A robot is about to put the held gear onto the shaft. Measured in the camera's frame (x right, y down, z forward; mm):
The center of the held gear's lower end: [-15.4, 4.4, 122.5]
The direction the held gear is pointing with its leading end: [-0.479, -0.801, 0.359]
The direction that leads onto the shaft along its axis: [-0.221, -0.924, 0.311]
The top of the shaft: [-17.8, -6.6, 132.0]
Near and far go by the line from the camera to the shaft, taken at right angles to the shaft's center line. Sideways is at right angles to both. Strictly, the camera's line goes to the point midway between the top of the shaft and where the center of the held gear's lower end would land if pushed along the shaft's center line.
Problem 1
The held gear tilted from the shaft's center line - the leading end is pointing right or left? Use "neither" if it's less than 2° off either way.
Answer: Left

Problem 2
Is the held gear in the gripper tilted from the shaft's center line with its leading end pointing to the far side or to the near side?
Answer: Far side

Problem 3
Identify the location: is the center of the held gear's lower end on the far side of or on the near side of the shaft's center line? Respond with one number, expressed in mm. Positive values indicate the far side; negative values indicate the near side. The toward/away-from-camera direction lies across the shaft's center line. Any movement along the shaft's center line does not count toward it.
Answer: -5.4

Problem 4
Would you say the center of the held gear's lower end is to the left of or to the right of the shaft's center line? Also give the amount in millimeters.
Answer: 1.0 mm left
